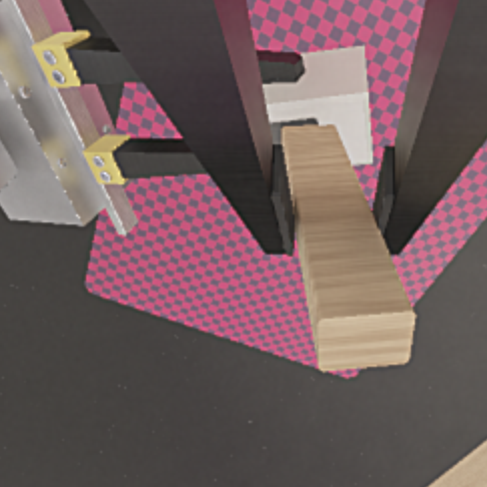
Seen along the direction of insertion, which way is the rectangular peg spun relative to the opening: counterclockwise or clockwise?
It's spun clockwise.

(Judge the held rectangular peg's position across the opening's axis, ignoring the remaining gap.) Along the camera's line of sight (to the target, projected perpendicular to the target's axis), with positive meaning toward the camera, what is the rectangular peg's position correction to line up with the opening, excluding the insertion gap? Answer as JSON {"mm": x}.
{"mm": -10}

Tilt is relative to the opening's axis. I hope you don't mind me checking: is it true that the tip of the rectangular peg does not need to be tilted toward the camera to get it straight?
No

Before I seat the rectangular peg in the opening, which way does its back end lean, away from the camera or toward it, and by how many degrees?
Toward the camera, by 5 degrees.

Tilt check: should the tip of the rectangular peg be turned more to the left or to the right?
right

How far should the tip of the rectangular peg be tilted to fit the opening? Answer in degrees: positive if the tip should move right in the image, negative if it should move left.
+8°

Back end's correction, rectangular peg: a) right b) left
b

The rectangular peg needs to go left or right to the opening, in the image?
Left

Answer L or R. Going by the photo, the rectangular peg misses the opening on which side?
R
